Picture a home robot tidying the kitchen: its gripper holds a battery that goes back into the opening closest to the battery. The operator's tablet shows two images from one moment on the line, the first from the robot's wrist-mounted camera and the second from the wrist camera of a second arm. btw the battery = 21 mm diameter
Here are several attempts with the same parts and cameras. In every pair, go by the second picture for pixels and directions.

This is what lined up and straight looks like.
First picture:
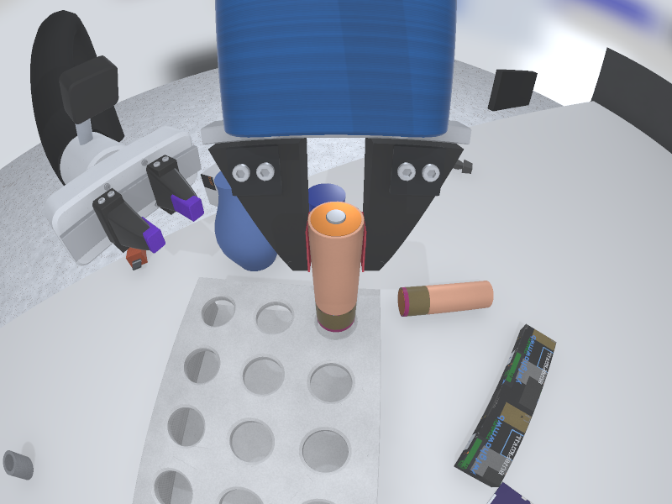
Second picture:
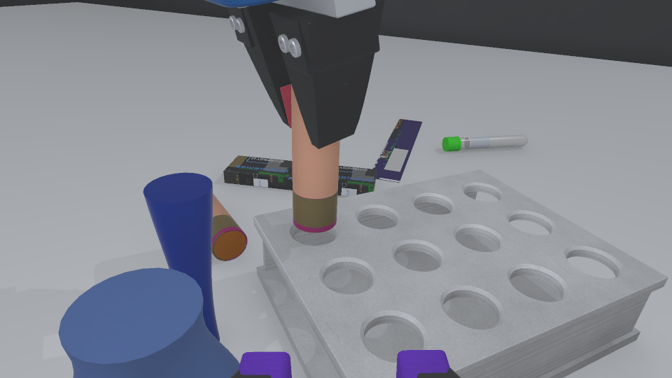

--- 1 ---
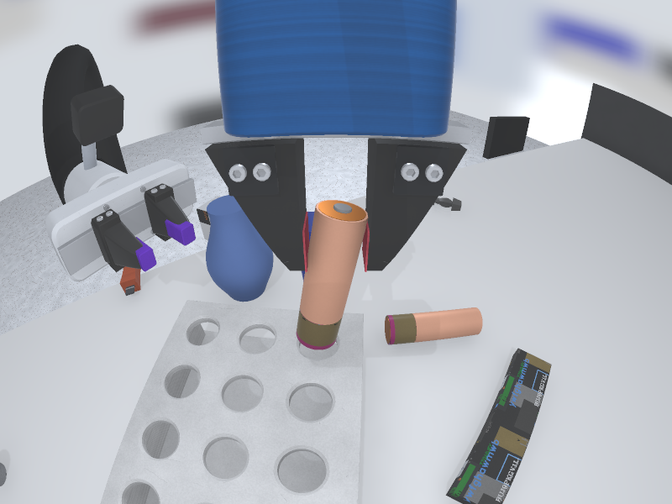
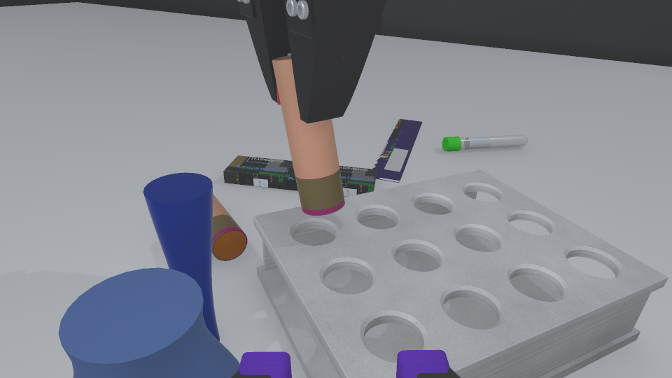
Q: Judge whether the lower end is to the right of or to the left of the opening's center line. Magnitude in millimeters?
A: 4 mm right

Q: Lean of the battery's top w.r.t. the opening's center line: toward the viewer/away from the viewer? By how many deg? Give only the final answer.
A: 6° away

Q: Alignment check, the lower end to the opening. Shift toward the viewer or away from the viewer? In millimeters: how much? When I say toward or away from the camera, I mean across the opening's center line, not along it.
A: 2 mm toward

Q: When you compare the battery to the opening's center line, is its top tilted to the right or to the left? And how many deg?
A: 11° left
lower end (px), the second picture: [323, 206]
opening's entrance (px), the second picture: [314, 231]

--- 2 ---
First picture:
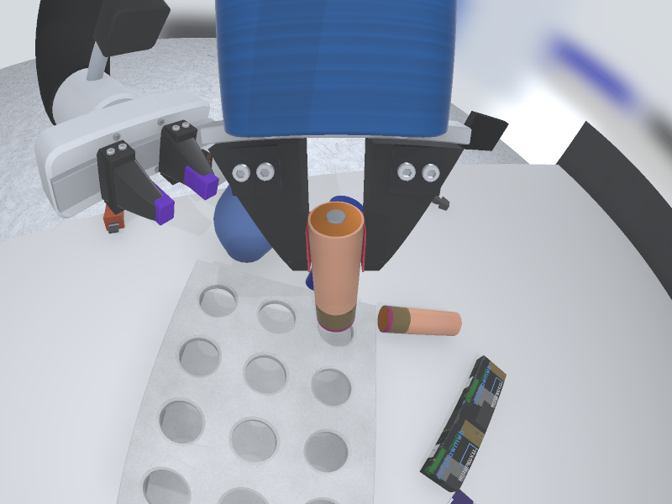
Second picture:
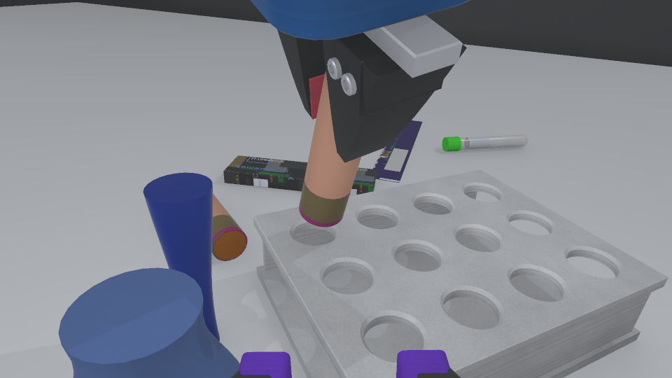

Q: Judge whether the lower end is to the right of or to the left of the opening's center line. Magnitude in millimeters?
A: 3 mm right

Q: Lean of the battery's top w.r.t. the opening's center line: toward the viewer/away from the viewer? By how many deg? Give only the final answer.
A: 16° toward

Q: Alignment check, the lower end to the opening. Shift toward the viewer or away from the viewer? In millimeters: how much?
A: 5 mm away

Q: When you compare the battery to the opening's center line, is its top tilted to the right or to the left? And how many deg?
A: 9° right
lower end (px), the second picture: [321, 210]
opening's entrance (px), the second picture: [314, 231]

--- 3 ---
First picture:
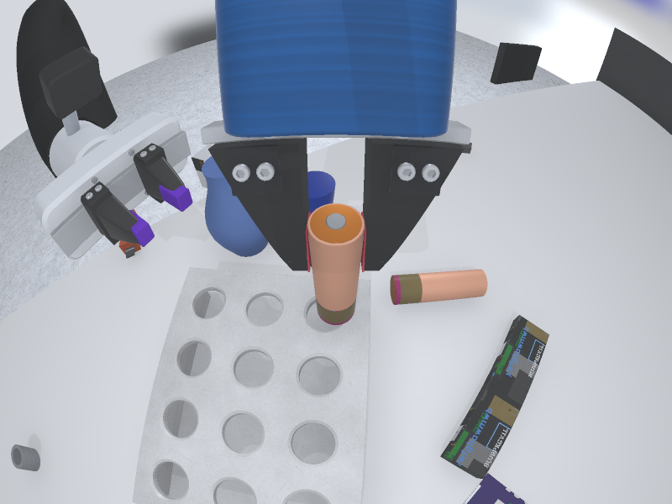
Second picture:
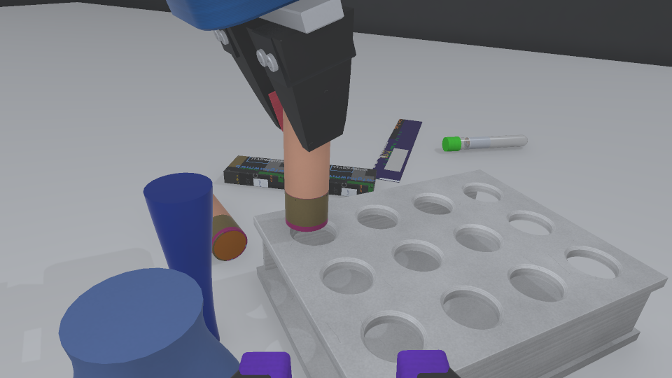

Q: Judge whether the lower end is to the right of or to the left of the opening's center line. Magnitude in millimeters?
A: 4 mm left

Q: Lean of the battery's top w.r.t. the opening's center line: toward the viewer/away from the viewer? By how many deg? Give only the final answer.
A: 0°

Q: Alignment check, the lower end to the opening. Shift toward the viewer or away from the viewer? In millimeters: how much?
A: 5 mm toward

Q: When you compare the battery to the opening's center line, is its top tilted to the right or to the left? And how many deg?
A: 0°
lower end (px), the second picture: [306, 220]
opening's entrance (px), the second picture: [314, 231]

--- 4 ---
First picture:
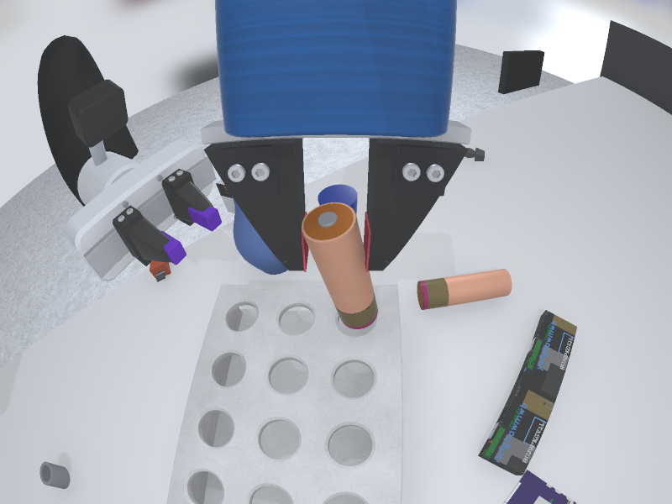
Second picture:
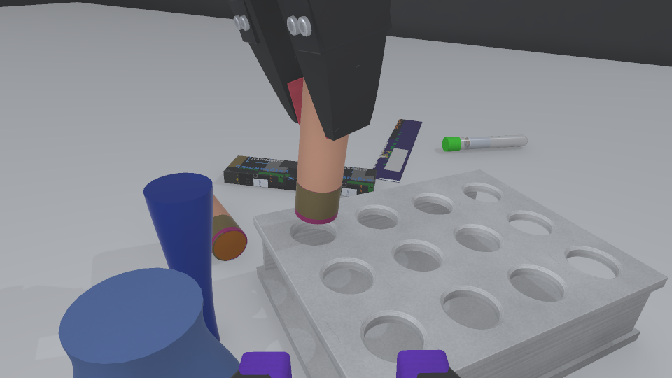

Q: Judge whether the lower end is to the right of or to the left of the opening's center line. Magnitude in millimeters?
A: 1 mm right

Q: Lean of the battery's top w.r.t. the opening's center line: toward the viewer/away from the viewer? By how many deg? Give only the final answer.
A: 6° toward

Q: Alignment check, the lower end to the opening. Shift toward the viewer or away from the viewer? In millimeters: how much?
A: 3 mm toward

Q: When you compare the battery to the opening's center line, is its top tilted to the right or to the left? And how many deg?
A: 4° right
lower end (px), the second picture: [316, 211]
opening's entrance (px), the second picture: [314, 231]

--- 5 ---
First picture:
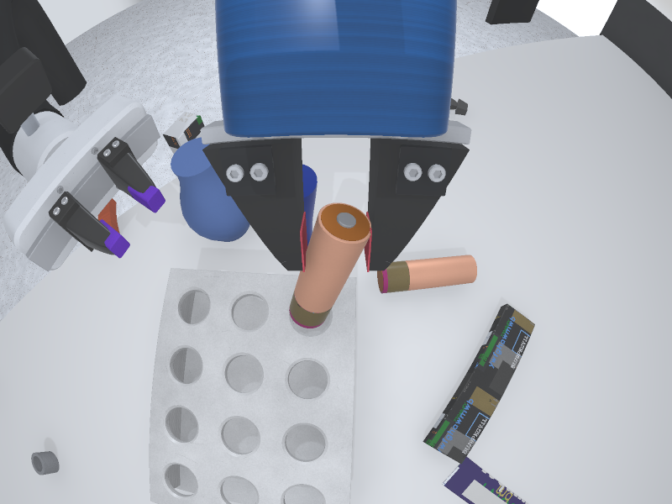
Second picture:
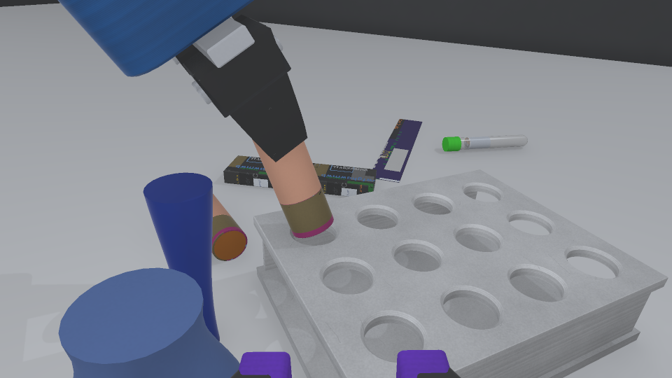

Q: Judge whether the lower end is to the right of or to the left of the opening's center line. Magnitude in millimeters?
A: 1 mm left

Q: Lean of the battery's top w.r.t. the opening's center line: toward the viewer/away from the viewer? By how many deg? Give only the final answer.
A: 7° away

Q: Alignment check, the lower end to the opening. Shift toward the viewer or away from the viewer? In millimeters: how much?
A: 2 mm away

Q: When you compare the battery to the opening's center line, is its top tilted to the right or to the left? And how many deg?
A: 21° left
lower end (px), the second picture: [313, 226]
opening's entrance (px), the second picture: [314, 231]
